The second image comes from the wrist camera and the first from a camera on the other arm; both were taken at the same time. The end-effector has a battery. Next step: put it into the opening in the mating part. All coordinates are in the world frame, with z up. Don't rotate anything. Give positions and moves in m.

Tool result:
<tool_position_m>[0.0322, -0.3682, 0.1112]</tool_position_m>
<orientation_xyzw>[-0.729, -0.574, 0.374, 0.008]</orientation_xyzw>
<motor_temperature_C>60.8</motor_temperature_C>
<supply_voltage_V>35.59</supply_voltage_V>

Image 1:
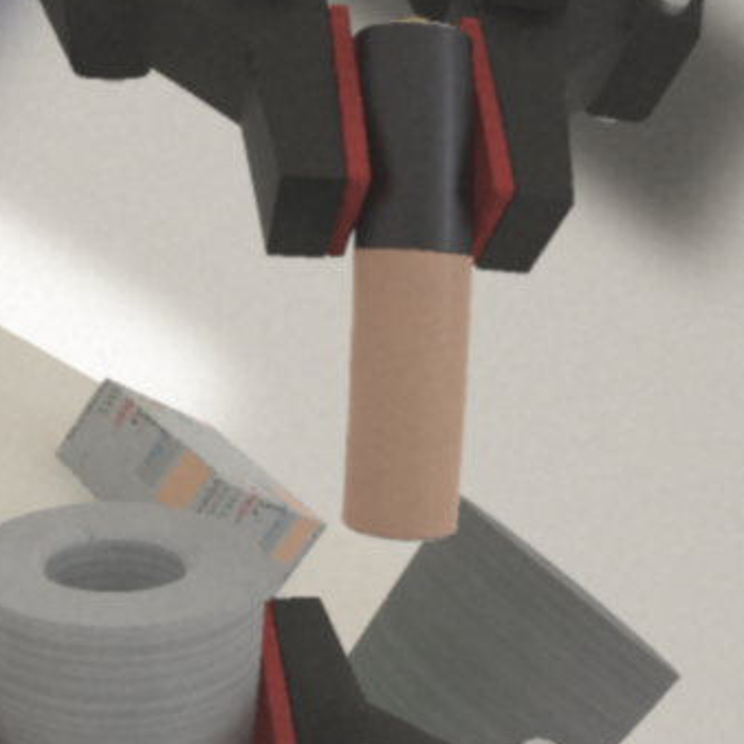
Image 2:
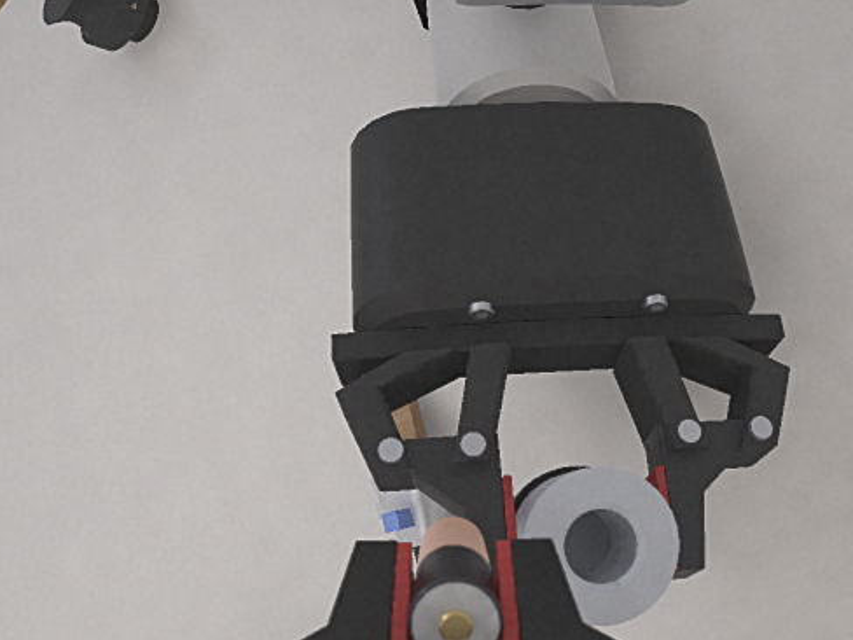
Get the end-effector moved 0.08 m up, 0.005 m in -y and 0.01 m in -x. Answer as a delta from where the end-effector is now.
[-0.0100, -0.0050, 0.0800]
